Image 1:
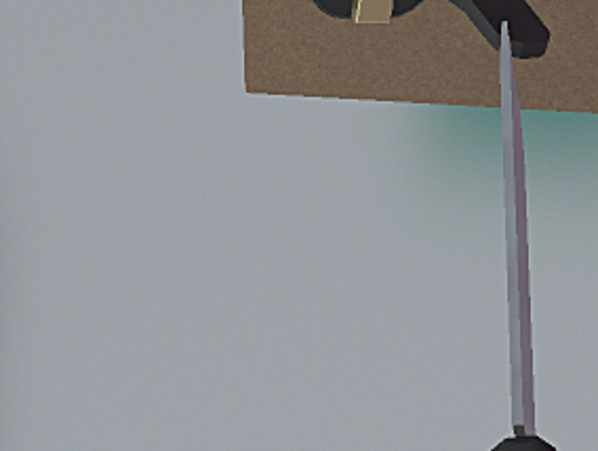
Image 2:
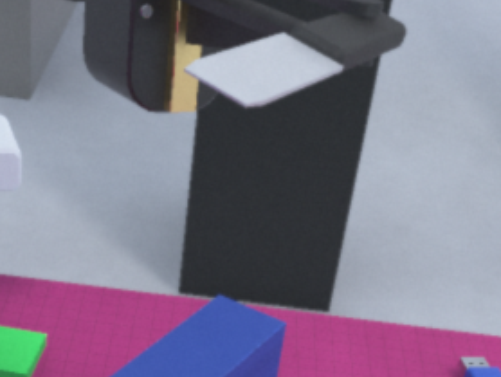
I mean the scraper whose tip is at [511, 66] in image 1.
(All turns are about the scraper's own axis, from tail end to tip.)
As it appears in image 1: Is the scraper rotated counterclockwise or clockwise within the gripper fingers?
counterclockwise
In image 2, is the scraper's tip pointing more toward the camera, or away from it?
toward
